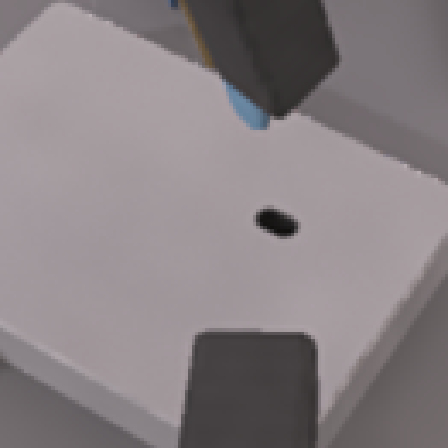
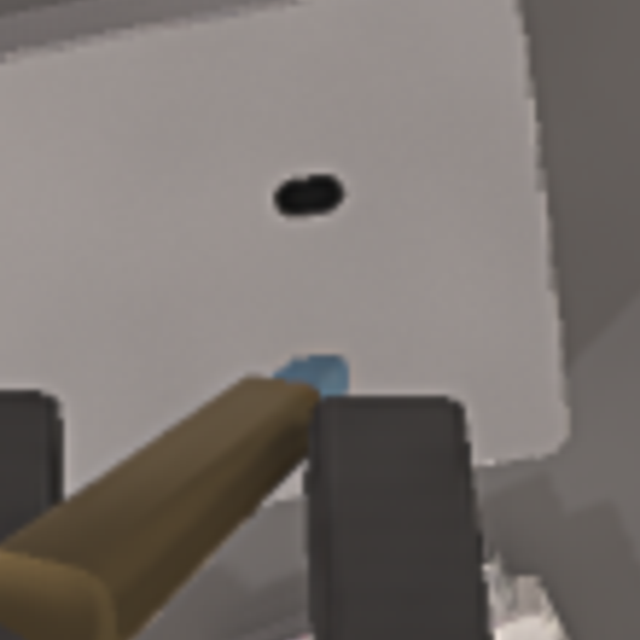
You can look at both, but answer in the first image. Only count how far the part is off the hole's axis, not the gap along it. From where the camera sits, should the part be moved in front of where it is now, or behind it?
behind
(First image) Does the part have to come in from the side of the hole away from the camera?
No
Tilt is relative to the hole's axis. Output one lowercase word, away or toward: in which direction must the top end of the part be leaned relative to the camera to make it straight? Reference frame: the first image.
toward
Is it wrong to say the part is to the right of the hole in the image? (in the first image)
Yes
